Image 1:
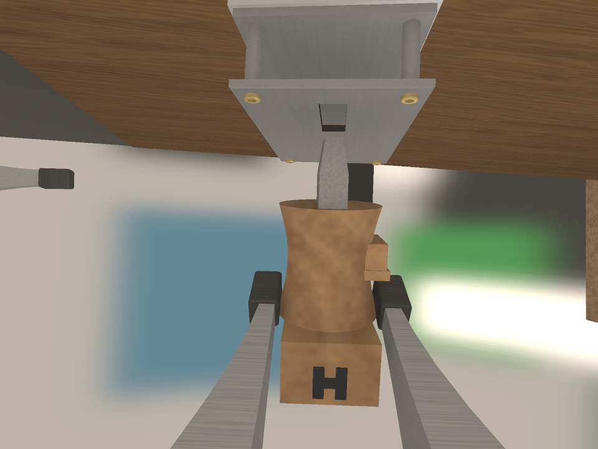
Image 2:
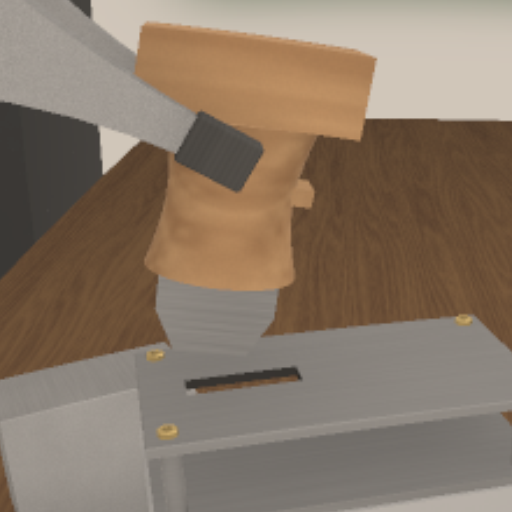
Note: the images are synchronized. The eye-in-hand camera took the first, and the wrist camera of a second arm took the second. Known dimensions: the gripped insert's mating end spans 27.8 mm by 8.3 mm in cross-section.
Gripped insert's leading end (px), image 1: [332, 139]
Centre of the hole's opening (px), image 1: [333, 119]
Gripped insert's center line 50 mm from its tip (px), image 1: [327, 291]
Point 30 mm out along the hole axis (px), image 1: [329, 207]
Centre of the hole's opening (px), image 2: [242, 380]
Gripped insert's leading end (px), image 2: [209, 349]
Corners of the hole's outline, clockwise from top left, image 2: [184, 380], [296, 366], [302, 380], [187, 395]
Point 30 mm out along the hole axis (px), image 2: [235, 263]
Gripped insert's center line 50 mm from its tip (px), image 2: [238, 143]
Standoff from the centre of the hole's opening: 9.1 mm
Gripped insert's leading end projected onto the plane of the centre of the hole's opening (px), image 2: [212, 384]
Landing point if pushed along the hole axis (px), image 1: [333, 111]

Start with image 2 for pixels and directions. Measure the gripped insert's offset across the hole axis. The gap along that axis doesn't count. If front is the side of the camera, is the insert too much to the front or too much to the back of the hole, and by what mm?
Too much to the front, 0.6 mm.

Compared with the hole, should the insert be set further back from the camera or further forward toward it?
Further back

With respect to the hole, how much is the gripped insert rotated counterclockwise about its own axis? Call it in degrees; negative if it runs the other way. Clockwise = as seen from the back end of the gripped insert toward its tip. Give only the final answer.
-4.8

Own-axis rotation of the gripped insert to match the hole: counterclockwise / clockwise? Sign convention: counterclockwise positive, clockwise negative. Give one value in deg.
4.8

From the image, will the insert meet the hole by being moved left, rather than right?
No

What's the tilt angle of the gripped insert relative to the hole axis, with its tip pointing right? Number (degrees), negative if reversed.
-11.1

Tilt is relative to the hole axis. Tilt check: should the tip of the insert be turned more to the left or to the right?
right

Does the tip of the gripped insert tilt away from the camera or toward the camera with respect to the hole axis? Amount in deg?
Toward, 1.2°
